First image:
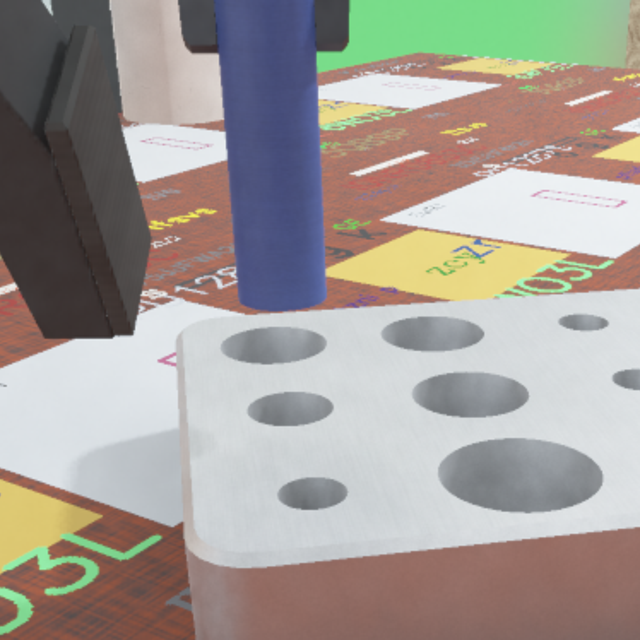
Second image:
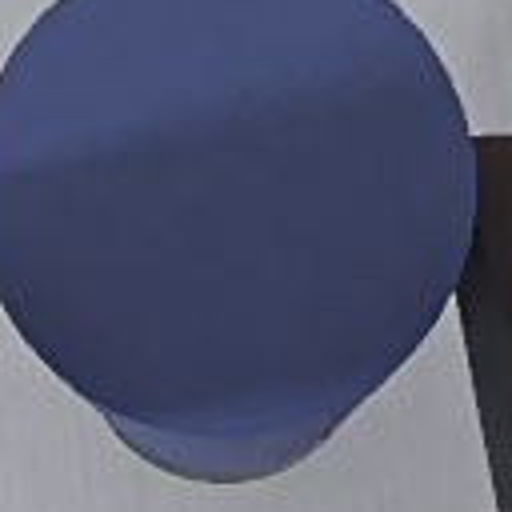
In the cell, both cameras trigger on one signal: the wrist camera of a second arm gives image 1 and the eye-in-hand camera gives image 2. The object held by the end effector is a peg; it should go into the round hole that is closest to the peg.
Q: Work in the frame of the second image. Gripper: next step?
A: It's lined up and straight, so push it straight in.
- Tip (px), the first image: x=282, y=297
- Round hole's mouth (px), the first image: x=290, y=408
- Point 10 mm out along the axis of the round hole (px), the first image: x=287, y=364
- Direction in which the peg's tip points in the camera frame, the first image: [0.00, 0.88, 0.47]
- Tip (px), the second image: x=226, y=312
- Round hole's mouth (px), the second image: x=223, y=340
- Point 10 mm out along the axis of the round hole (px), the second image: x=223, y=330
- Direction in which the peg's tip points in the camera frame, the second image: [0.00, 0.12, 0.99]
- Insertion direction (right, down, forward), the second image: [0.00, 0.12, 0.99]
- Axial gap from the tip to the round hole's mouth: 24.8 mm
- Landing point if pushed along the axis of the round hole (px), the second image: x=226, y=341
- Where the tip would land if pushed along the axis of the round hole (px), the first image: x=289, y=408
